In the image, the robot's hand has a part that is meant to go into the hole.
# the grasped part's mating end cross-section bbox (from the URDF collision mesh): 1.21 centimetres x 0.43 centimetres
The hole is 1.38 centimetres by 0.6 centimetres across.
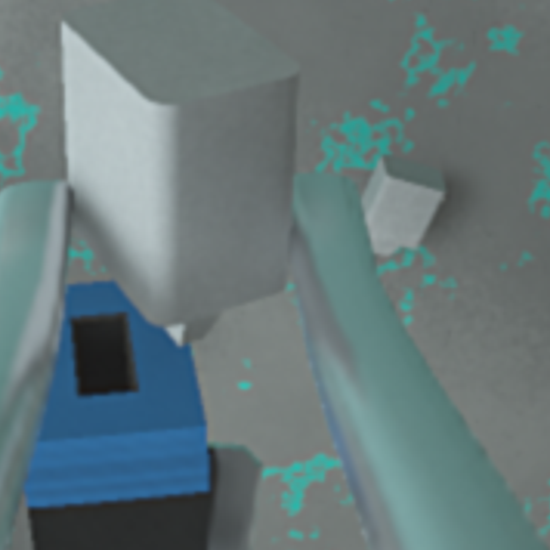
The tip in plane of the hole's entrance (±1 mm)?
no
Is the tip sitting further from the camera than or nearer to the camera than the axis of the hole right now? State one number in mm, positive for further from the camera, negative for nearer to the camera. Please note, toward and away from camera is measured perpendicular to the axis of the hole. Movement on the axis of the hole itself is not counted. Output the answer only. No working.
-9.1
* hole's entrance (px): [103, 353]
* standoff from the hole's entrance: 11.3 mm
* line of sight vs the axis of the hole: 51 degrees
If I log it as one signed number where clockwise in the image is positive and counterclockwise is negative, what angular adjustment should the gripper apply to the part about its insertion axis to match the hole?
20°
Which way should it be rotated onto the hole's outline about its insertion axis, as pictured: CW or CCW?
CW
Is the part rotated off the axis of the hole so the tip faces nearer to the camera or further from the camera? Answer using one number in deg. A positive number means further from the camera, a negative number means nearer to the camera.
0
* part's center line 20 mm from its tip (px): [175, 159]
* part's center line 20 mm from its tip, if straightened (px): [169, 160]
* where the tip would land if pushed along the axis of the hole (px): [176, 401]
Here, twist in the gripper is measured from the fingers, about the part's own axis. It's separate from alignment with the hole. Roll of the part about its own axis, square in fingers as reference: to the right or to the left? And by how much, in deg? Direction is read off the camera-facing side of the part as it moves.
right, 27 degrees
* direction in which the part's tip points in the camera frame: [0.02, 0.88, 0.47]
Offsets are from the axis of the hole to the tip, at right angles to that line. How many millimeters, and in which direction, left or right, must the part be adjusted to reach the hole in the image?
8.1 mm, left
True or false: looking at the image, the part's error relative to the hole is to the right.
True
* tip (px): [174, 321]
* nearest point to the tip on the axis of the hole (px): [97, 275]
